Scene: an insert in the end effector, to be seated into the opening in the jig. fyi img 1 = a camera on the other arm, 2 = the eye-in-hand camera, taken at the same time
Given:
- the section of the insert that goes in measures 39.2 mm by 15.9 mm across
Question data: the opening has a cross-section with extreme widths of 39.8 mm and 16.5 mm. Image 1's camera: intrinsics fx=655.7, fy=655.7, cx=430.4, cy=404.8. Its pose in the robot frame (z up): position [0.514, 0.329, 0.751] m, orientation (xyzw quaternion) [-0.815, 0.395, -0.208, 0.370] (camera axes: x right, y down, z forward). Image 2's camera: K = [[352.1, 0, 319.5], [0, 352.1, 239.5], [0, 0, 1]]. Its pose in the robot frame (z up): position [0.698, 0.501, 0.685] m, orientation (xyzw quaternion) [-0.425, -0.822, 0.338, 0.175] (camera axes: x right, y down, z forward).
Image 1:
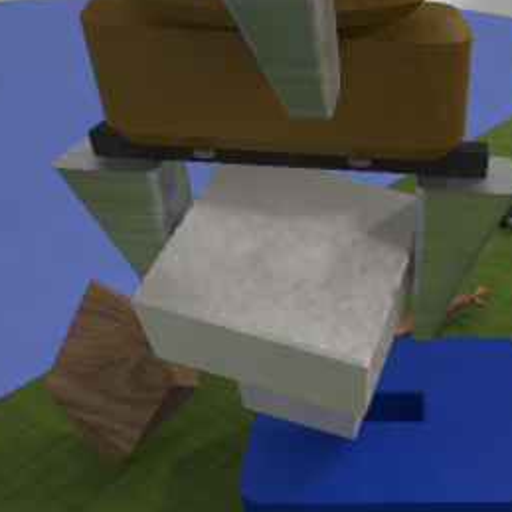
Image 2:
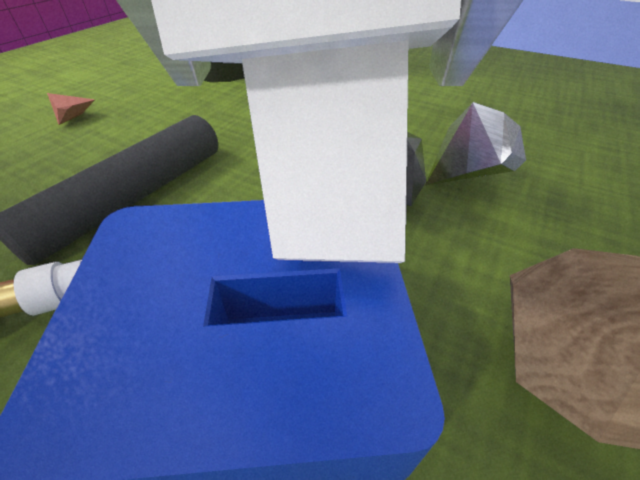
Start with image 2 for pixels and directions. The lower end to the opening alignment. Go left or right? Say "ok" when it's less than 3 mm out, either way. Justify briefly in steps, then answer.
Lower end at (340, 250), opening at (276, 295)
Gap along the axis ≈ 7.9 mm
Pushed straight in, it lands at (339, 267)
Its miss has a component of 64.3 px right
Scale that way ≈ 3.12 px/mm
Offset = 64.3 / 3.12 = 20.6 mm
So: Left

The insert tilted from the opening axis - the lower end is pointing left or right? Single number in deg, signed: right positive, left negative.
4

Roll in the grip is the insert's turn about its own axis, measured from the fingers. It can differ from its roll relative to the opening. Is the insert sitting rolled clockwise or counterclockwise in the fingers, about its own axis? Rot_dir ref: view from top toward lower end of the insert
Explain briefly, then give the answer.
Across its lower end, its midline runs from (285, 249) to (400, 252)
Square in the fingers, that would run from (282, 255) to (399, 246)
So it's rolled about 12° clockwise
So: Clockwise

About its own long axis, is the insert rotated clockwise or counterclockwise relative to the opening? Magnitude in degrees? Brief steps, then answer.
Across its lower end, its midline runs from (285, 249) to (400, 252)
Matched to the opening, that would run from (282, 257) to (398, 244)
So it's rolled about 16° clockwise
So: Clockwise, 16°

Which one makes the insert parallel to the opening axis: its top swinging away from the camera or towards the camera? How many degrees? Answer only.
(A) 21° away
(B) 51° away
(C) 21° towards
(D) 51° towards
C

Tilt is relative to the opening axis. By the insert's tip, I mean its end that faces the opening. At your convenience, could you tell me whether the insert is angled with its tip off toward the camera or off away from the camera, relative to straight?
Toward

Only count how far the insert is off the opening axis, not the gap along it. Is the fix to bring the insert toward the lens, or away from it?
Toward the lens, 10.4 mm.

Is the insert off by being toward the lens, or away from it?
Away from the lens, 10.4 mm.
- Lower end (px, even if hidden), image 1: (307, 406)
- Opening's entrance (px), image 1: (369, 405)
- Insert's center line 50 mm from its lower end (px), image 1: (299, 319)
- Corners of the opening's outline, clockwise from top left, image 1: (316, 391), (422, 391), (424, 420), (312, 420)
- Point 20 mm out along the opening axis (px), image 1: (368, 361)
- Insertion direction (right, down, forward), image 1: [-0.05, 0.77, 0.64]
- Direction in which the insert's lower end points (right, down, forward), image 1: [-0.12, 0.49, 0.87]
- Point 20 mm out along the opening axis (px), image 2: (269, 251)
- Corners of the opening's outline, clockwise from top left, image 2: (214, 278), (337, 270), (343, 313), (207, 323)
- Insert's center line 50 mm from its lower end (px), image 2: (328, 77)
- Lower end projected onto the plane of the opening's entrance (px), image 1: (309, 423)

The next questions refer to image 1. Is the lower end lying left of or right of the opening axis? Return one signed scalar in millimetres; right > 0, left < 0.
-21.7

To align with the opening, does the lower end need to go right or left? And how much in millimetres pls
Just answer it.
Right, 21.7 mm
